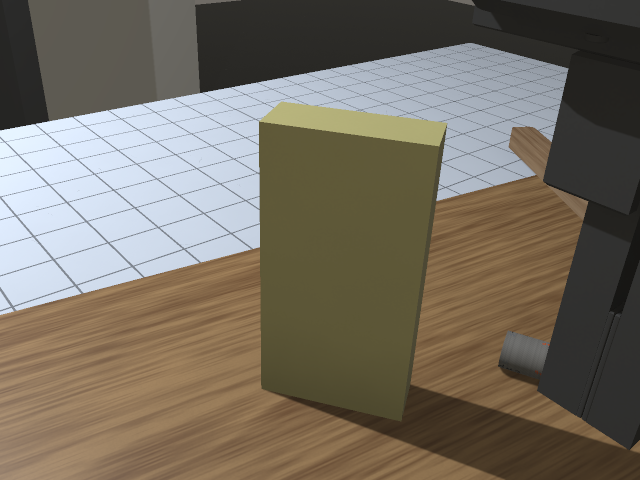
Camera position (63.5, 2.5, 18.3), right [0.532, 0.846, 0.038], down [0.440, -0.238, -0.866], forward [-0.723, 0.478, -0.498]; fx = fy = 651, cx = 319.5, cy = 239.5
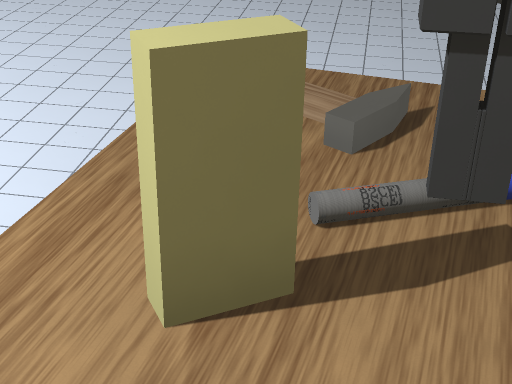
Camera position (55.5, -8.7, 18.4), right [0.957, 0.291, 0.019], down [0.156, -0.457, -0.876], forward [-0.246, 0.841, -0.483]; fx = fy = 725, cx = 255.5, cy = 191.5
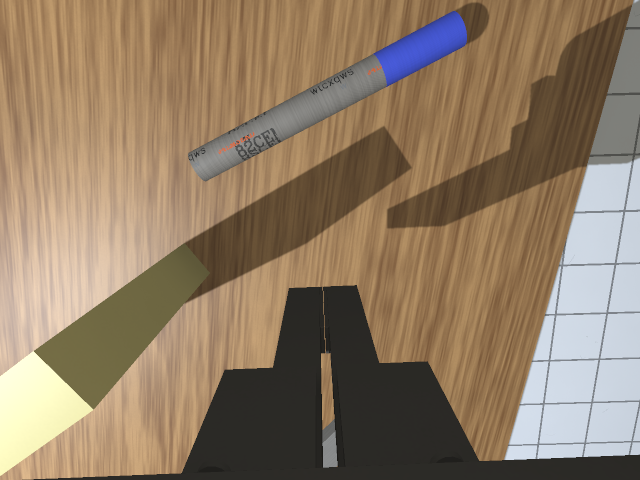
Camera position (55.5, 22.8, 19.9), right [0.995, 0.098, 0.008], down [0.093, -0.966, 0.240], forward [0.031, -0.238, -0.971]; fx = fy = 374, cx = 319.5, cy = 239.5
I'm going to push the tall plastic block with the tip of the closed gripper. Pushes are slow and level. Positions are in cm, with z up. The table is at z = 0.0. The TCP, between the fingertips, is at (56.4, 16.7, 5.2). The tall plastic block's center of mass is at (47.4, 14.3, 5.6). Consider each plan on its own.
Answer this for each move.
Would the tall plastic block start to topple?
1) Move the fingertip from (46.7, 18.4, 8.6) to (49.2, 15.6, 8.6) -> Yes
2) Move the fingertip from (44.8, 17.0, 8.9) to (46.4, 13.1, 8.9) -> Yes
